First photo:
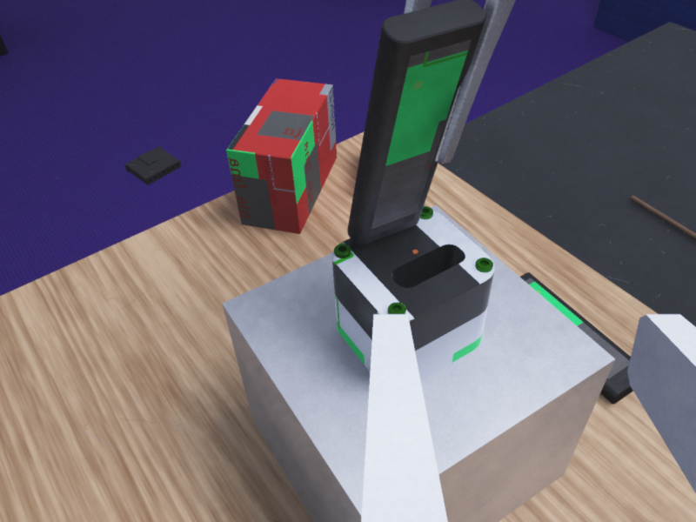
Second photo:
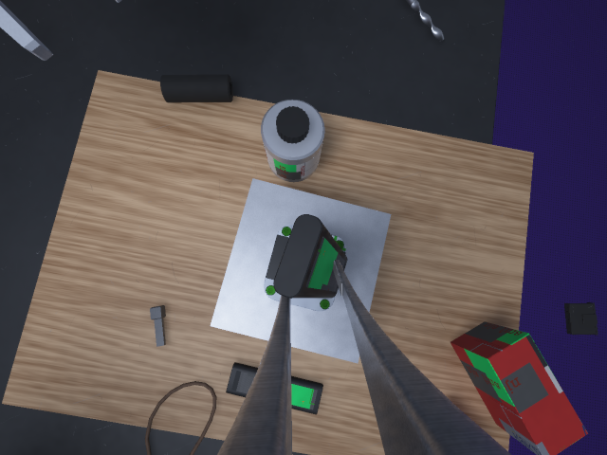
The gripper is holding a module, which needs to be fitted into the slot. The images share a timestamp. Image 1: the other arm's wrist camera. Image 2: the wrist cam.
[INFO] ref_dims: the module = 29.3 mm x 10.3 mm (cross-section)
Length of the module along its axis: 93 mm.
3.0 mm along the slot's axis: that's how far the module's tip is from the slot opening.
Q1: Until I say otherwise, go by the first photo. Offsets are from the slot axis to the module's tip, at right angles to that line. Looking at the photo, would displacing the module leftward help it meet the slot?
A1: No
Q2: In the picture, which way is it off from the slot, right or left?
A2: left
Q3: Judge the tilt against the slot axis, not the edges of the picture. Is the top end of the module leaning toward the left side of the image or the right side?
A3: Right side
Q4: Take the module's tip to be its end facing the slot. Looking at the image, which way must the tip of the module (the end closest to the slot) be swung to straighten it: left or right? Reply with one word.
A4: right
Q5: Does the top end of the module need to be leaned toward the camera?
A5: No
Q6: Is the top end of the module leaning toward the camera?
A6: Yes
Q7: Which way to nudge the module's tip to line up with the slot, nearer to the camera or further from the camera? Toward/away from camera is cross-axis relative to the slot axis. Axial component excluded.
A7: nearer
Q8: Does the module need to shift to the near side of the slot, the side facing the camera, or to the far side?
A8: near
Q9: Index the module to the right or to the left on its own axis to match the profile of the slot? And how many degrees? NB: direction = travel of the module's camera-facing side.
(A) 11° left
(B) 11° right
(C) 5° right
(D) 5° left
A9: C
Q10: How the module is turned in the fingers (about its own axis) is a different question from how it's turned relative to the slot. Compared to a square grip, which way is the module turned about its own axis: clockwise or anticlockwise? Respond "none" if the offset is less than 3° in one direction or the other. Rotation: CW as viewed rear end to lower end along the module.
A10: clockwise
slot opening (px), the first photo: (428, 265)
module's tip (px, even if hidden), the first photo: (383, 225)
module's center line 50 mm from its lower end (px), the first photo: (406, 135)
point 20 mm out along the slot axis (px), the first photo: (432, 224)
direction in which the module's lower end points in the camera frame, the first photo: [-0.10, 0.52, 0.85]
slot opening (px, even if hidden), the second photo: (295, 270)
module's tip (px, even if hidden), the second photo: (334, 274)
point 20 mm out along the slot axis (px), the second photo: (295, 269)
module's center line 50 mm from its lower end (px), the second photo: (320, 267)
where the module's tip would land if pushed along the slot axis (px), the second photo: (333, 274)
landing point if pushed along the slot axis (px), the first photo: (383, 231)
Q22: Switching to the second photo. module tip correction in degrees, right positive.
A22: -15
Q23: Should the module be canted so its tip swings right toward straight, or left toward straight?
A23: Left
